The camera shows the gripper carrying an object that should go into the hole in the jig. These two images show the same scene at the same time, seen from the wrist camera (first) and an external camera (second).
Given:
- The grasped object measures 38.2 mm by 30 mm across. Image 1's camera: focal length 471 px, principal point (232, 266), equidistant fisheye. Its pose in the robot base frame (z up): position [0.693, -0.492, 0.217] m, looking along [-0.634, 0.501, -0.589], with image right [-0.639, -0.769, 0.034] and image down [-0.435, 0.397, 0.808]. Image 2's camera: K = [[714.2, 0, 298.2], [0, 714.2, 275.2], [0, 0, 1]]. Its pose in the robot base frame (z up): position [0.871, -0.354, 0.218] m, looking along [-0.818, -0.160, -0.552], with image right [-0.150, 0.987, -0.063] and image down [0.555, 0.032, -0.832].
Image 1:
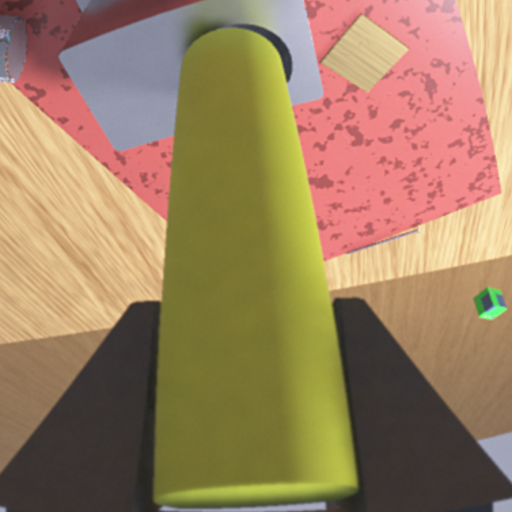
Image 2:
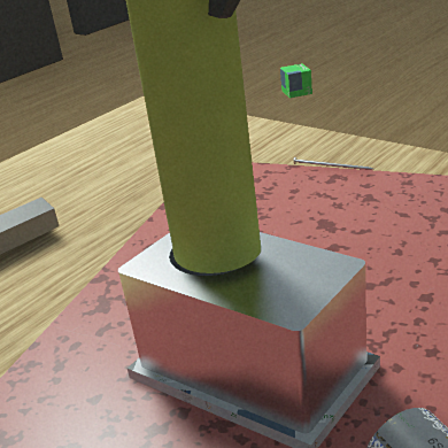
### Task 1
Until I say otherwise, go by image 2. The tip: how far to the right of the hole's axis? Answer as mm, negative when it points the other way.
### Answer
2.3

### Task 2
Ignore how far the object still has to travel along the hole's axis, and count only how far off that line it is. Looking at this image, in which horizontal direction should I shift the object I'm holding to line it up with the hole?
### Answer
To the left.

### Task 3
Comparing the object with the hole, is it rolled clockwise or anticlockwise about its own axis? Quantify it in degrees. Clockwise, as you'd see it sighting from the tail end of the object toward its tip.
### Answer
clockwise, 15°

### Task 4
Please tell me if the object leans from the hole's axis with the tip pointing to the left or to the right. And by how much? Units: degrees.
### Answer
0°

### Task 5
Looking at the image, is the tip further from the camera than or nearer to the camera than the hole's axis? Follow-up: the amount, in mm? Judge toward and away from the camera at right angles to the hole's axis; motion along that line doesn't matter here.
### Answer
nearer, 3.5 mm

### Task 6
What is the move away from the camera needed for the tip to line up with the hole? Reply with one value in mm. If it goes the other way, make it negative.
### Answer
3.5

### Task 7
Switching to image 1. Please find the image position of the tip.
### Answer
(231, 73)

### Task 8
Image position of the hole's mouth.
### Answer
(242, 68)

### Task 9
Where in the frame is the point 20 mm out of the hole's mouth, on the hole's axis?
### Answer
(245, 97)

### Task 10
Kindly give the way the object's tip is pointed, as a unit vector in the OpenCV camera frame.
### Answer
[-0.03, -0.81, 0.59]

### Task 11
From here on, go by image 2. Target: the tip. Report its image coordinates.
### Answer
(218, 248)

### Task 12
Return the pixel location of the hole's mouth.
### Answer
(213, 251)

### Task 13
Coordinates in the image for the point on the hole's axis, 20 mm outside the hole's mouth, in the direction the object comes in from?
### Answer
(207, 210)

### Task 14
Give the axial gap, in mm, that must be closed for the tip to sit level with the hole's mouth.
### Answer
3.0 mm

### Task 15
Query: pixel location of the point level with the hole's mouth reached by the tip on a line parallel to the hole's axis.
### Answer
(219, 254)

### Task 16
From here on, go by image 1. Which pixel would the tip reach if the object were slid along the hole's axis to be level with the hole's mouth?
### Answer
(231, 69)

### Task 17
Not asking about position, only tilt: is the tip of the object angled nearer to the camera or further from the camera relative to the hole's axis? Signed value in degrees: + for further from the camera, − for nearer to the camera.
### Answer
0
